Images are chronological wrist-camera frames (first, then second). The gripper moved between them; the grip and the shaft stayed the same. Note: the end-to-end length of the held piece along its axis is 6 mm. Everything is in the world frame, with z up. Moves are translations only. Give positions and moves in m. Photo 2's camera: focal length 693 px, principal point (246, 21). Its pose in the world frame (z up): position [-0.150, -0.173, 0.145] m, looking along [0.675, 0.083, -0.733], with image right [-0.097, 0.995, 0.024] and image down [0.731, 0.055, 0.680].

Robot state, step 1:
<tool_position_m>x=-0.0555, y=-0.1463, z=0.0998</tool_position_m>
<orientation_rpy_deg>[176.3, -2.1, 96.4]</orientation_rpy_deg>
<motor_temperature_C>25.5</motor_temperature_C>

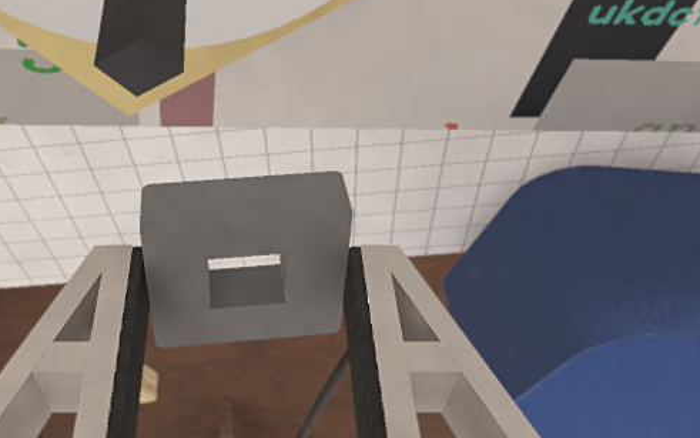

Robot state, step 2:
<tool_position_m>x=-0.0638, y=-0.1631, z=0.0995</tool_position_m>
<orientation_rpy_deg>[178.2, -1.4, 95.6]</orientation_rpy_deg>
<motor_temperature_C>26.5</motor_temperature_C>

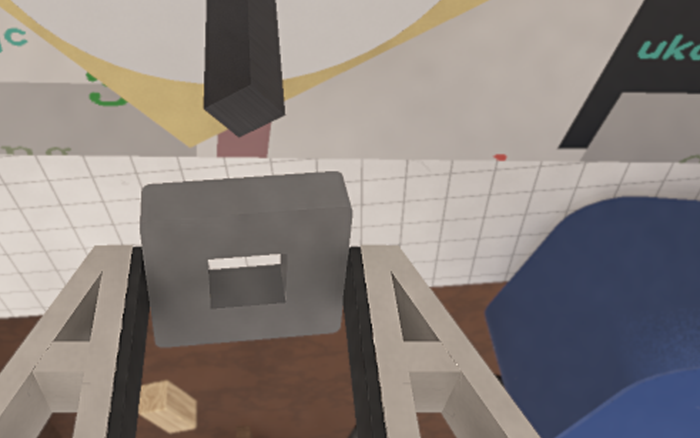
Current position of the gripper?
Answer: x=-0.0638, y=-0.1631, z=0.0995

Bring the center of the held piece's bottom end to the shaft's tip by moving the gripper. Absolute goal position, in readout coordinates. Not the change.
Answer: x=-0.0630, y=-0.1624, z=0.0754

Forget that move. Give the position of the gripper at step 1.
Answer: x=-0.0555, y=-0.1463, z=0.0998
